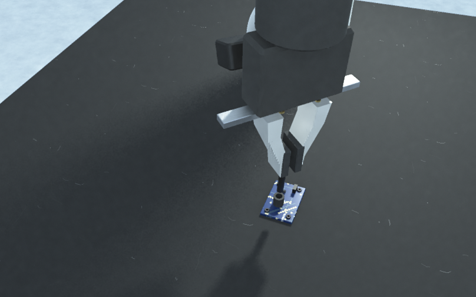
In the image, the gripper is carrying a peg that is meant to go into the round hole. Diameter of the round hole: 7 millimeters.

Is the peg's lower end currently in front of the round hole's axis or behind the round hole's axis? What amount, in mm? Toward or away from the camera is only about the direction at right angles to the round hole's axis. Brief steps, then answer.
Bottom at (279, 190), round hole at (278, 196)
Gap along the axis ≈ 14.4 mm
Pushed straight in, it lands at (279, 200)
Its miss has a component of 4.1 px toward the viewer
Scale that way ≈ 0.74 px/mm
Offset = 4.1 / 0.74 = 5.5 mm
Answer: 5.5 mm in front
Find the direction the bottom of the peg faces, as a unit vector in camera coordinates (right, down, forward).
[-0.08, 0.73, 0.68]
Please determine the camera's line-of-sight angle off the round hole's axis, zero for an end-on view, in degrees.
42
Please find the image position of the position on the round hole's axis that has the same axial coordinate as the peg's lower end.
(279, 186)
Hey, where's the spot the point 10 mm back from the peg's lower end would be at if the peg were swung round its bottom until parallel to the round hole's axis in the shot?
(280, 183)
